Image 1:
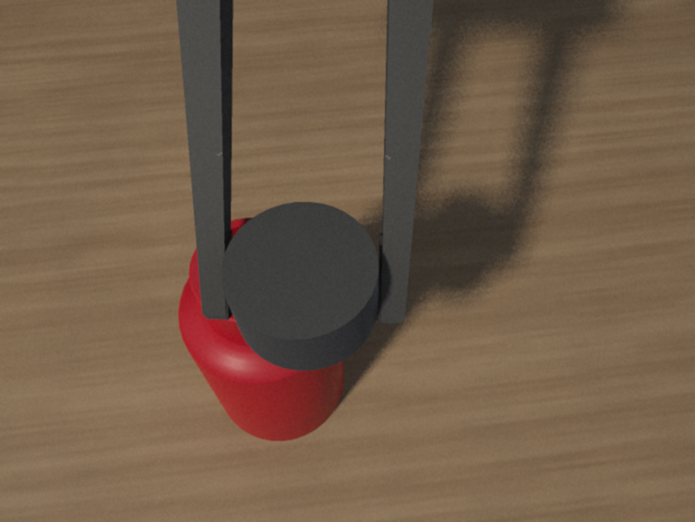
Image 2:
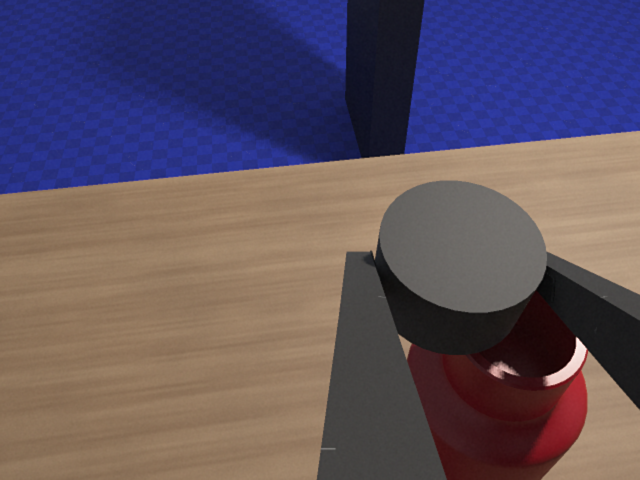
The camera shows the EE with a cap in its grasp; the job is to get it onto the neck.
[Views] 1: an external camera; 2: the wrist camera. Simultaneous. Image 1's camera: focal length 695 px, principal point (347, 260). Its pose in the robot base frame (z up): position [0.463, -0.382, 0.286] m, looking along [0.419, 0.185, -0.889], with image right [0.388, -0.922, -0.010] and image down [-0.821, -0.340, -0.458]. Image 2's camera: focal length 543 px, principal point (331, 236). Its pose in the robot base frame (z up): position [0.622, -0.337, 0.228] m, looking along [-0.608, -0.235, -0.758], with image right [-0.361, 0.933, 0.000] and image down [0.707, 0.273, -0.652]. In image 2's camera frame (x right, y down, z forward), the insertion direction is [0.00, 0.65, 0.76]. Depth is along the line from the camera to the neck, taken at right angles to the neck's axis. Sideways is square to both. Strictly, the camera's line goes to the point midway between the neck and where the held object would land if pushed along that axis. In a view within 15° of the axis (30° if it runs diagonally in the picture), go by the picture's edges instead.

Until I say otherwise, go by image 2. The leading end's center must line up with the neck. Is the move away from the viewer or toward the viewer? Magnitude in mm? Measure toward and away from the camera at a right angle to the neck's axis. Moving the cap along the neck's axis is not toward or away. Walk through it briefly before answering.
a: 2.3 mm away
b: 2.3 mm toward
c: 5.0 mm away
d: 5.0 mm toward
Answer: Image 2: leading end at (445, 287), neck at (520, 327)
Image 1: leading end at (307, 303), neck at (247, 266)
Let g be the gap along the axis, d the offset away from image 2's camera, and s the offset to the right in image 2
s ≈ -21.5 mm
In image 2 it looks 0.5 mm out along the axis: 0.59 g + 0.8 d + 0.1 s = 0.5
In image 1 it looks -14.7 mm out along the axis: 0.47 g - 0.6 d + 0.65 s = -14.7
Solving: g = 1.4 mm, d = 2.3 mm
Answer: b
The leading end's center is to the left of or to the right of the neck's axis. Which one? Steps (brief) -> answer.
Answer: Leading end at (445, 287), neck at (520, 327)
Gap along the axis ≈ 1.2 mm
Pushed straight on, it lands at (444, 290)
Its miss has a component of 84.2 px to the left
Scale that way ≈ 3.91 px/mm
Offset = 84.2 / 3.91 = 21.5 mm
Answer: left
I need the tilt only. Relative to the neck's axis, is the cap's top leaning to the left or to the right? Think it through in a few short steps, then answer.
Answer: Leading end at (445, 287)
20 mm back along its center line: (461, 243)
If it were straight, that would be at (458, 240)
The difference has a component of 4.1 px to the right
At about 4.18 px/mm, that's 4.1 / 4.18 = 1.0 mm
Its top leans asin(1.0 / 20) = 3° that way, so its leading end points to the left
Answer: right
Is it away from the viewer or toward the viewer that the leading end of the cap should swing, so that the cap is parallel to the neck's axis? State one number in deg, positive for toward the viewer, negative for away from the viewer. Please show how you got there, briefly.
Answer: If it were straight, the cap would be seen about 37° from end-on
It's seen about 35° from end-on
Its top leans 37 - 35 = 2° toward the viewer, so its leading end points away from the viewer
Answer: 2
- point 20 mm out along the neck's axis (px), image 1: (236, 233)
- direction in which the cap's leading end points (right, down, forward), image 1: [0.04, 0.50, 0.87]
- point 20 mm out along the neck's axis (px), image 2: (543, 282)
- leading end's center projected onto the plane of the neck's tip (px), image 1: (307, 305)
